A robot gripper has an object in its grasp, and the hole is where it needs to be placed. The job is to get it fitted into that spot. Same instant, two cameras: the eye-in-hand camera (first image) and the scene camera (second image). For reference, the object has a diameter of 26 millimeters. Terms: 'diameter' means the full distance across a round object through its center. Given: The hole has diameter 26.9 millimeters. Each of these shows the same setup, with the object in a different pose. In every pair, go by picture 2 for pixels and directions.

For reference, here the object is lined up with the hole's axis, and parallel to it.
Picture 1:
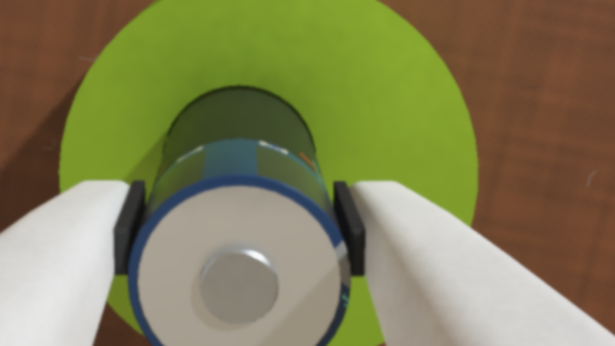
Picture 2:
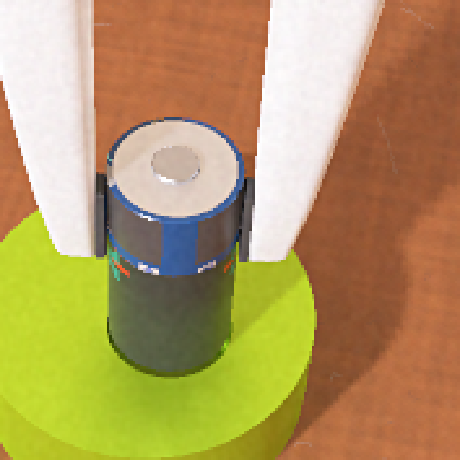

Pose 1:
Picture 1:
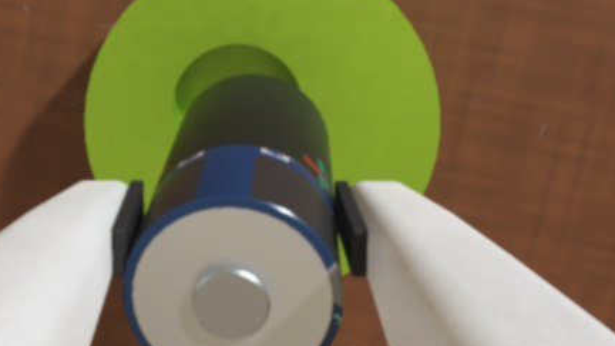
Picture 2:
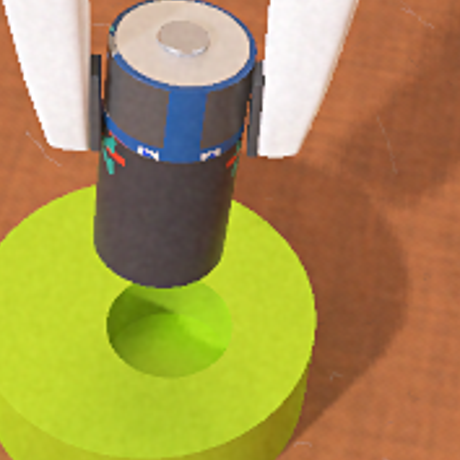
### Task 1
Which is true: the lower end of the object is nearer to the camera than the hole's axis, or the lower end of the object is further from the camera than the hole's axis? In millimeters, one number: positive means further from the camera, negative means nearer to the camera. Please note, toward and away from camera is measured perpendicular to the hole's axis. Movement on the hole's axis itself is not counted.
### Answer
0.0

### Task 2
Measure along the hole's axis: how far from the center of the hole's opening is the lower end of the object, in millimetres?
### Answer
29.1 mm

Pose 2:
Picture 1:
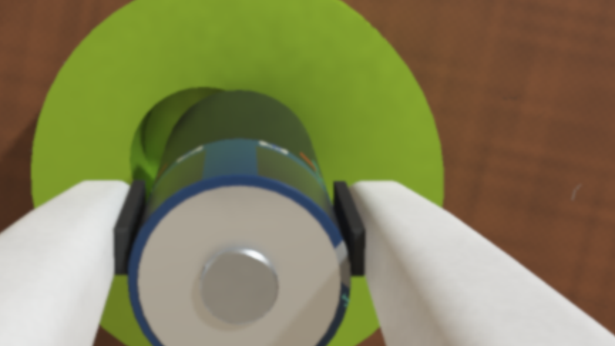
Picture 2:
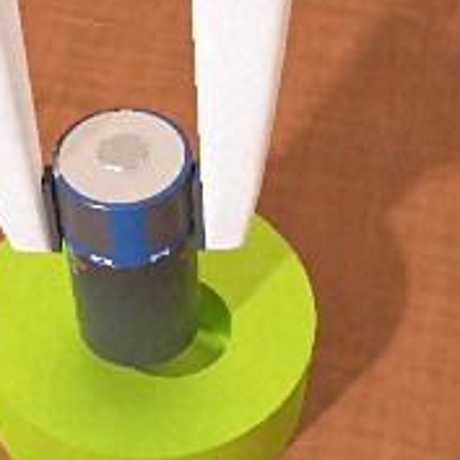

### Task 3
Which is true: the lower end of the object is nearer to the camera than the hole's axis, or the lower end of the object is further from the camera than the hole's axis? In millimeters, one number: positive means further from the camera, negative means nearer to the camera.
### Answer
-0.7

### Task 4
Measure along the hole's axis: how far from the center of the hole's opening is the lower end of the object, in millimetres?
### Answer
3.0 mm

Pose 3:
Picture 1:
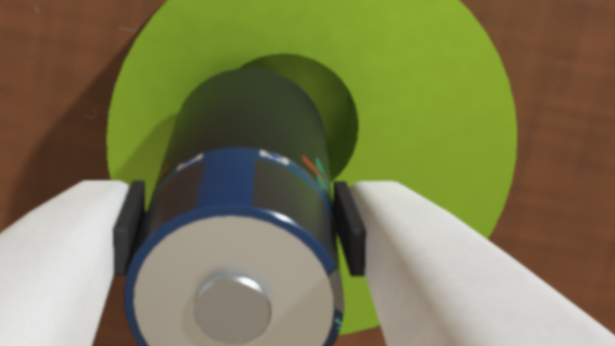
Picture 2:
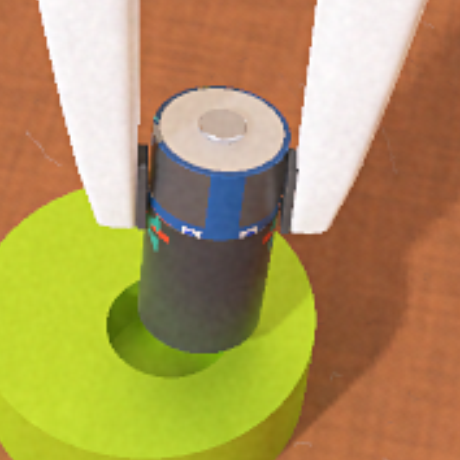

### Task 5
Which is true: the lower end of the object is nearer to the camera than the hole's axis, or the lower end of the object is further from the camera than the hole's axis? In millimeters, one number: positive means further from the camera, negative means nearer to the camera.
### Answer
0.7

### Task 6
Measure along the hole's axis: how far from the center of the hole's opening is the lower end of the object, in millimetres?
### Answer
5.7 mm

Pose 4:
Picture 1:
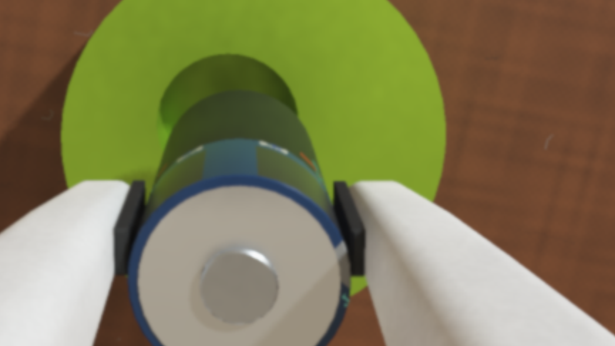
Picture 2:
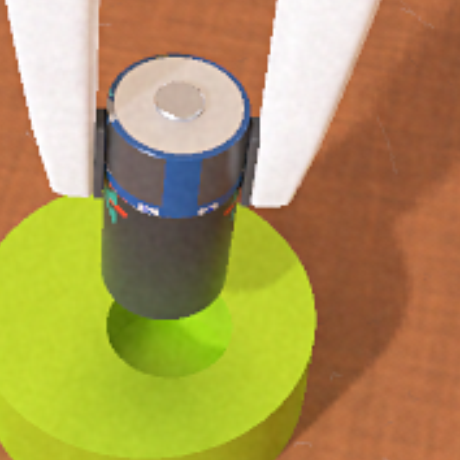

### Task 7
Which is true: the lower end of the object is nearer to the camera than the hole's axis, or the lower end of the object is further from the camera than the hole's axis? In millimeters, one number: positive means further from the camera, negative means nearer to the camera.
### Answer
3.3

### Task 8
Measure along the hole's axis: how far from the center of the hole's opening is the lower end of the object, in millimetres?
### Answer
15.3 mm
